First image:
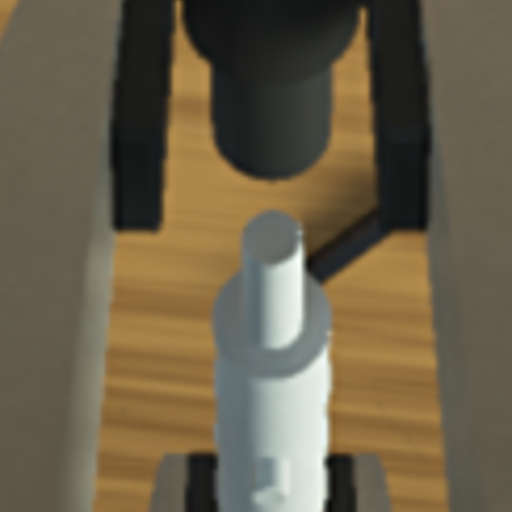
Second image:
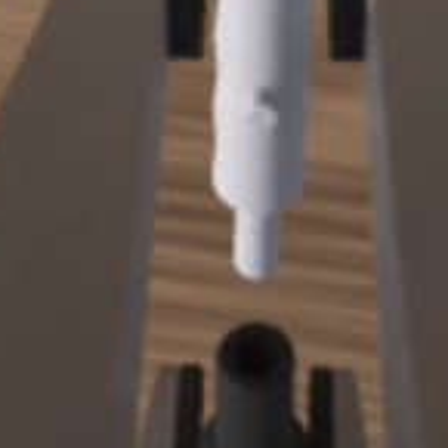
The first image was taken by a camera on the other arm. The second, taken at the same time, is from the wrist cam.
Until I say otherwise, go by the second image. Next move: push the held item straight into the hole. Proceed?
Yes. It's lined up and straight, so push it straight in.
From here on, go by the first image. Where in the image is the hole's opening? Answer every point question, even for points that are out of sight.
(271, 129)
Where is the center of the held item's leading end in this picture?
(272, 237)
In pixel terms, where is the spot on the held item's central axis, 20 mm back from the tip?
(271, 402)
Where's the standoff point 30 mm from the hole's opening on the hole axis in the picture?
(273, 391)
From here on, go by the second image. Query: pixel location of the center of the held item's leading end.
(257, 260)
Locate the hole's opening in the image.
(255, 355)
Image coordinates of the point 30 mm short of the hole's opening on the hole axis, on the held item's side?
(260, 86)
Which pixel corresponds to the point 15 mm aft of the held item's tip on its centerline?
(261, 123)
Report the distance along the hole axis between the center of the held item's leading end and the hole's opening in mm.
11.3 mm
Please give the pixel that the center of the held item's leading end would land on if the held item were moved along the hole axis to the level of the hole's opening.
(255, 356)
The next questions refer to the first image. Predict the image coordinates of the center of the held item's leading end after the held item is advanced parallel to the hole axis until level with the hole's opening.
(271, 130)
